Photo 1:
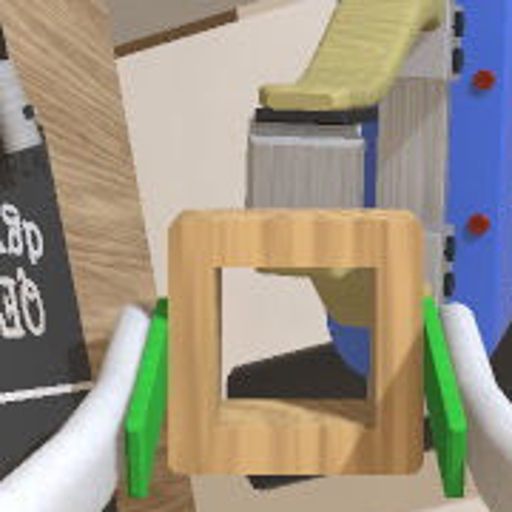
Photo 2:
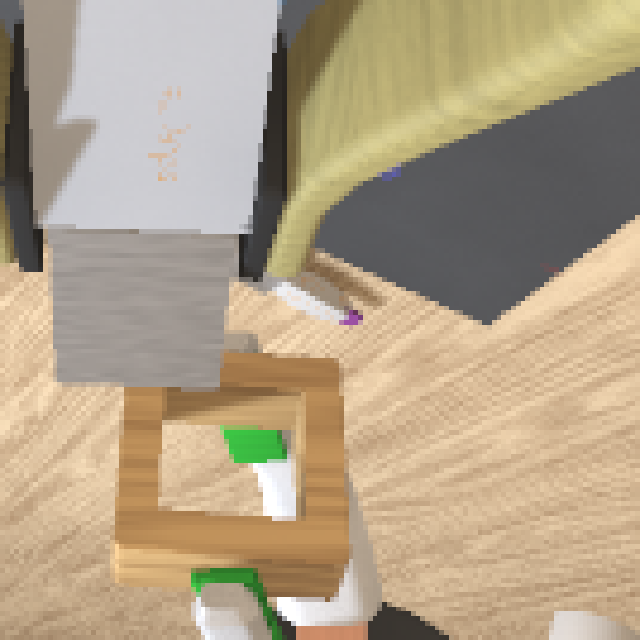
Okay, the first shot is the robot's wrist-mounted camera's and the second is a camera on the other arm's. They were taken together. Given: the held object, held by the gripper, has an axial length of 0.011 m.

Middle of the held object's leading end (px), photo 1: [295, 326]
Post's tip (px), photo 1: [304, 197]
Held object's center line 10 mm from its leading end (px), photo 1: [295, 346]
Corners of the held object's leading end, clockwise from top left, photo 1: [177, 208], [414, 208], [413, 442], [178, 442]
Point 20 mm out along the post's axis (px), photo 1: [305, 215]
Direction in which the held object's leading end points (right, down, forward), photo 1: [0.00, -0.04, 1.00]
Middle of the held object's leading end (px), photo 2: [232, 447]
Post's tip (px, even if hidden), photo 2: [139, 323]
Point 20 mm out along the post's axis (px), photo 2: [135, 416]
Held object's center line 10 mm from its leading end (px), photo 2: [227, 485]
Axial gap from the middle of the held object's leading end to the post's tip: 27.9 mm
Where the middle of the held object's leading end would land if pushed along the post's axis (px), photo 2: [251, 321]
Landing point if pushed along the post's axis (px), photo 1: [295, 281]
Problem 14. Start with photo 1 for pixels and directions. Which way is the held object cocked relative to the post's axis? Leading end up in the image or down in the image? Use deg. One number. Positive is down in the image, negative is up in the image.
0
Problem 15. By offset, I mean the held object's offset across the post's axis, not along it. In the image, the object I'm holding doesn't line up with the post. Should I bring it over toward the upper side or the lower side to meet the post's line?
upper
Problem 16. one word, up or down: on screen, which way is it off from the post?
down
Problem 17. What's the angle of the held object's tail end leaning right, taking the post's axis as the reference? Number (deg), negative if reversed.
0
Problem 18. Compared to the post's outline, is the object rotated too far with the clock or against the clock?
against
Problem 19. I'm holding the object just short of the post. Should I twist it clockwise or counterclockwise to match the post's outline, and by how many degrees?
Clockwise, 2 degrees.
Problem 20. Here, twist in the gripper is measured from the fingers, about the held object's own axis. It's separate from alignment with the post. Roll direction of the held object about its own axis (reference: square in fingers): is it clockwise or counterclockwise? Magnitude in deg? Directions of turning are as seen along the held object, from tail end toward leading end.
0 degrees
